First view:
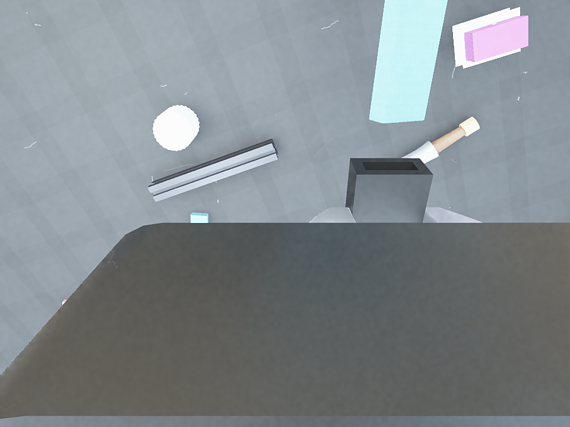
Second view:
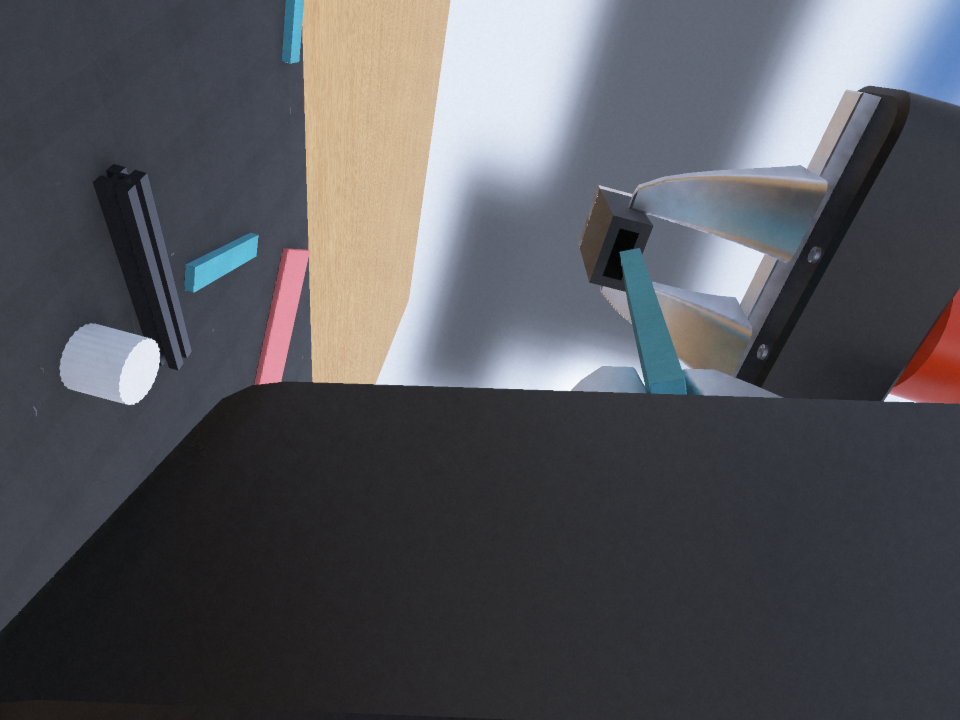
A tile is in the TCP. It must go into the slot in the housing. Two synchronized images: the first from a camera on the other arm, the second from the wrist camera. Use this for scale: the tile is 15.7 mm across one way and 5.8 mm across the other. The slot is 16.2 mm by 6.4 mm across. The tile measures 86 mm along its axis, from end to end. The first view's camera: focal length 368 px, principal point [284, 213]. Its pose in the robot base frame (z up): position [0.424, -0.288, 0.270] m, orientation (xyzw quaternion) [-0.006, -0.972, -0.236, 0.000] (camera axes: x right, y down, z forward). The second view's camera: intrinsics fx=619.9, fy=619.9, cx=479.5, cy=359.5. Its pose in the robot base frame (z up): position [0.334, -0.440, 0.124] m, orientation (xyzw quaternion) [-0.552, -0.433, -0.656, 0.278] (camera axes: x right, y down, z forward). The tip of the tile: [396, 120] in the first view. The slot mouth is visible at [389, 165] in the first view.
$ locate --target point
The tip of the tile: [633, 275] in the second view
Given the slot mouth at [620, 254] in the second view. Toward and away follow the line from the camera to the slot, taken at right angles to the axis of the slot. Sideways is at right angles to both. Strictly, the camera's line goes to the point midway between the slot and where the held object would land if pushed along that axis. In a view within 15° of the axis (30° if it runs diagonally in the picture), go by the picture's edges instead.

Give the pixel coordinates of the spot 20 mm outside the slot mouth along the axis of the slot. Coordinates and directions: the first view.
[399, 101]
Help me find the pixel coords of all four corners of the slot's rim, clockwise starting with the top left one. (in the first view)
[361, 161], [412, 161], [418, 170], [365, 170]
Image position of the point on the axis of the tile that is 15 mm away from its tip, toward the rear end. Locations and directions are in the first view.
[406, 64]
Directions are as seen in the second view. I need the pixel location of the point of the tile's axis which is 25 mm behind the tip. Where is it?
[640, 303]
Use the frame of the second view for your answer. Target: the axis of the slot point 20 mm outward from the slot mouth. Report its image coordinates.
[630, 277]
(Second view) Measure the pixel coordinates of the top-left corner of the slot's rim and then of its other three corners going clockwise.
[619, 228], [639, 233], [621, 280], [602, 275]
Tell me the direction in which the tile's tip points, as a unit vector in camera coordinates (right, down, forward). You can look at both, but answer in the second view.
[0.14, -0.41, 0.90]
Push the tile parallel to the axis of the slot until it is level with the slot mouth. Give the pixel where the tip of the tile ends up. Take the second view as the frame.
[625, 258]
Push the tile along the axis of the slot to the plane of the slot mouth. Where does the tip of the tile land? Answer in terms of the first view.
[389, 168]
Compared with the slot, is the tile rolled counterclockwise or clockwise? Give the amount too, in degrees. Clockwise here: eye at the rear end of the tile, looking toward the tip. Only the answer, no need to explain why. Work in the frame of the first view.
28° counterclockwise
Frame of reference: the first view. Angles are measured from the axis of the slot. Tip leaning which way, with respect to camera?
Toward the camera.
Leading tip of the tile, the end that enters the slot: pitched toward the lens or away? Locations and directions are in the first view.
Toward the lens
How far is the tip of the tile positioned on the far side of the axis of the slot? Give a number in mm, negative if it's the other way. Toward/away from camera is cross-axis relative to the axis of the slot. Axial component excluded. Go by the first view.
-2.0
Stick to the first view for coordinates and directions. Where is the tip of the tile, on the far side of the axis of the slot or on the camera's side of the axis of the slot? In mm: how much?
2.0 mm to the camera's side
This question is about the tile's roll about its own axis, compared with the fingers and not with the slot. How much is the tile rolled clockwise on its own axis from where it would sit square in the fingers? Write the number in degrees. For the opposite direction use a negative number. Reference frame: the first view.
-15
